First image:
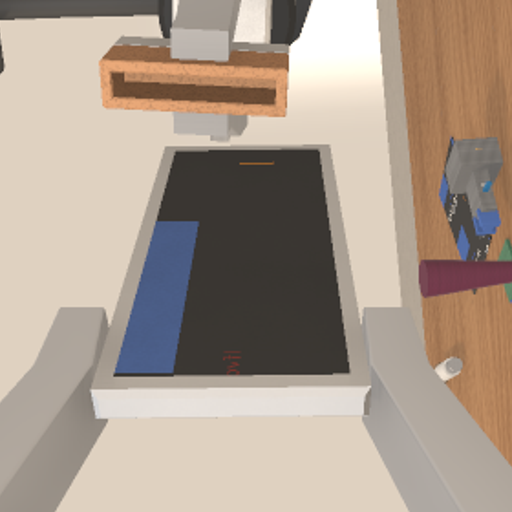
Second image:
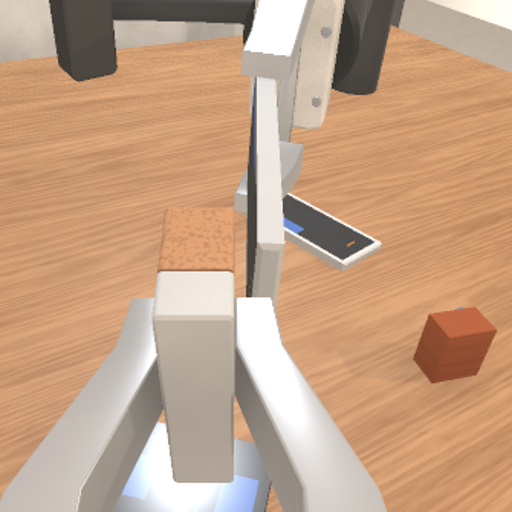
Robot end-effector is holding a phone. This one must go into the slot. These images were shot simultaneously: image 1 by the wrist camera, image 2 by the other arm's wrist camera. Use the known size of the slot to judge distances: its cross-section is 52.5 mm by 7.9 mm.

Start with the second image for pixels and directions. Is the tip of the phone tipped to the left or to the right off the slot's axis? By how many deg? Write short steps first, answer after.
Tip at (262, 317)
50 mm back along its center line: (261, 216)
If it were straight, that would be at (258, 212)
The difference has a component of 3.1 px to the right
At about 2.91 px/mm, that's 3.1 / 2.91 = 1.1 mm
Its back end leans asin(1.1 / 50) = 1° that way, so its tip points to the left
Answer: 1° left

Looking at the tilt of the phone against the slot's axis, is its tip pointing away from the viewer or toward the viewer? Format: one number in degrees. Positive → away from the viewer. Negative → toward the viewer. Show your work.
Tip at (262, 317)
50 mm back along its center line: (261, 216)
If it were straight, that would be at (258, 212)
The difference has a component of 3.9 px away from the viewer
At about 2.38 px/mm, that's 3.9 / 2.38 = 1.6 mm
Its back end leans asin(1.6 / 50) = 2° that way, so its tip points toward the viewer
Answer: -2

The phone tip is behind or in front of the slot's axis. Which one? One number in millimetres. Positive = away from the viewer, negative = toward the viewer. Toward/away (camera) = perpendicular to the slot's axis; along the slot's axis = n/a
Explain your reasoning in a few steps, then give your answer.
The second image: tip at (262, 317), slot at (204, 303)
The first image: tip at (247, 154), slot at (193, 89)
Let g be the gap along the axis, d the offset away from the second image's camera, and s the offset to the right in the second image
s ≈ 15.9 mm
In the second image it looks -3.2 mm out along the axis: 0.7 g - 0.71 d + 0.05 s = -3.2
In the first image it looks 23.2 mm across the axis (right is positive): 0.92 d + 0.39 s = 23.2
Solving: g = 13.0 mm, d = 18.5 mm
Answer: 18.5

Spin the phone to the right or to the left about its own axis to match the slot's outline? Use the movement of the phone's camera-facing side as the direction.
left

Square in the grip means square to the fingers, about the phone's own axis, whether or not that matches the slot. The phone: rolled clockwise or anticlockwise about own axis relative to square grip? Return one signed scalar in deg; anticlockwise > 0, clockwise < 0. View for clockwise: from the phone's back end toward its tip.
1

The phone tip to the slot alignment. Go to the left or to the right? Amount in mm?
15.9 mm left

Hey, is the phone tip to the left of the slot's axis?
no
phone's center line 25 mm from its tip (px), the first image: (245, 187)
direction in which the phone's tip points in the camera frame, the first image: [0.00, -0.58, 0.81]
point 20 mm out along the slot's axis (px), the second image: (206, 252)
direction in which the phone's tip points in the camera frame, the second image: [-0.02, 0.70, -0.71]
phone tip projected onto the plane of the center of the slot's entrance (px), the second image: (264, 351)
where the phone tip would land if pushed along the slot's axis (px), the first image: (250, 141)
